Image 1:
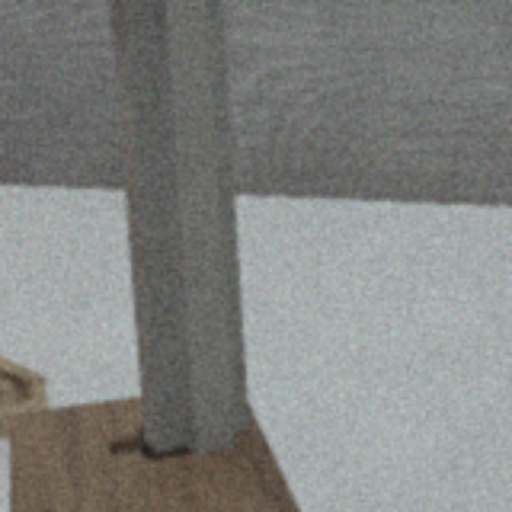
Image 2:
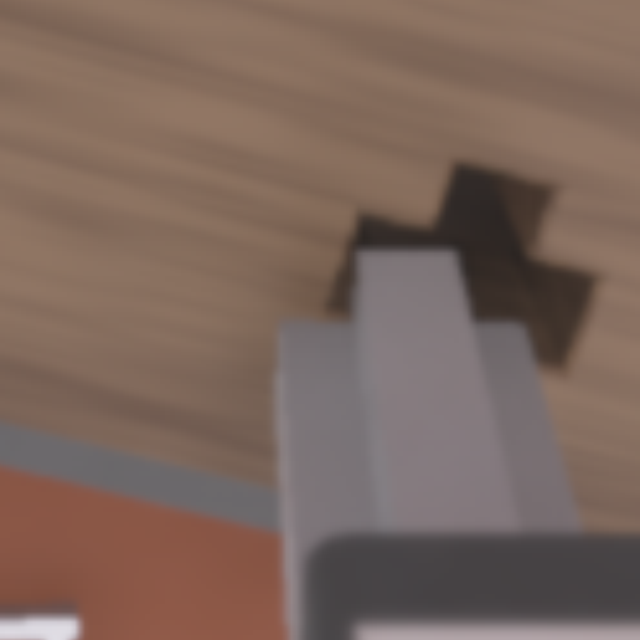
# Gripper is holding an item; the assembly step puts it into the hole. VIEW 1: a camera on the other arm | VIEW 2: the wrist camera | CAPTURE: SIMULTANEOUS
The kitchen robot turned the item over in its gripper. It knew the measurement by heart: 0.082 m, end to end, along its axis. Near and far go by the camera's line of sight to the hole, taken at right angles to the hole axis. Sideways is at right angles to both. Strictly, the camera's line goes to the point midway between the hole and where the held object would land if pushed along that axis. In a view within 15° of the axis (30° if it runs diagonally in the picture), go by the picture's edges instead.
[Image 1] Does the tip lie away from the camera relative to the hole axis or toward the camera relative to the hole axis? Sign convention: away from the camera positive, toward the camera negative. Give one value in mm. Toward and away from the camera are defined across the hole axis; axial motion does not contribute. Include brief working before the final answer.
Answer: Image 1: tip at (197, 436), hole at (162, 439)
Image 2: tip at (398, 365), hole at (464, 295)
Let g be the gap along the axis, d the offset away from image 1's camera, and s the offset to the right in image 1
s ≈ 4.9 mm
In image 1 it looks -0.2 mm out along the axis: 0.94 g + 0.35 d = -0.2
In image 2 it looks -4.9 mm across the axis (right is positive): 0.72 d - 0.69 s = -4.9
Solving: g = 0.6 mm, d = -2.1 mm
So: -2.1

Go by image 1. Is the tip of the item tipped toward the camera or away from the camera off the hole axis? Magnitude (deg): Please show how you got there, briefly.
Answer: If it were straight, the item would be seen about 70° from end-on
It's seen about 66° from end-on
Its rear end leans 70 - 66 = 4° toward the camera, so its tip points away from the camera
So: away, 4°

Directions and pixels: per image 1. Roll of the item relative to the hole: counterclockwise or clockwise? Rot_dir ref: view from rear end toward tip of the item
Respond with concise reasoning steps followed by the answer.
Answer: Across its tip, its midline runs from (154, 447) to (238, 425)
Matched to the hole, that would run from (151, 443) to (242, 429)
So it's rolled about 15° counterclockwise
So: counterclockwise

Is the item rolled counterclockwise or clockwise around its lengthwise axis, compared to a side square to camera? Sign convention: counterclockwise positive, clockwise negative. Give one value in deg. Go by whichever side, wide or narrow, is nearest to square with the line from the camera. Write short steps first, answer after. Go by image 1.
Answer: Across its tip, its midline runs from (154, 447) to (238, 425)
Square to the camera, that would run from (151, 441) to (242, 431)
So it's rolled about 21° counterclockwise
So: 21
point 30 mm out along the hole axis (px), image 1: (145, 232)
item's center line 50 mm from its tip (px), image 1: (172, 88)
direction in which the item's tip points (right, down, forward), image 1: [0.03, 0.98, 0.19]
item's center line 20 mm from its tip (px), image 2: (420, 497)
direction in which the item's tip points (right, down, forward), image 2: [0.04, -0.50, 0.86]
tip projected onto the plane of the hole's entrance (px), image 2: (397, 362)
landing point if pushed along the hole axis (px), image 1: (197, 440)

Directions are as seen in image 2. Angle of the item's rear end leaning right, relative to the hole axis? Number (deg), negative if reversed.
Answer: -3

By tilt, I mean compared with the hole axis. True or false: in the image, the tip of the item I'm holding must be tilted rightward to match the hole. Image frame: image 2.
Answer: False
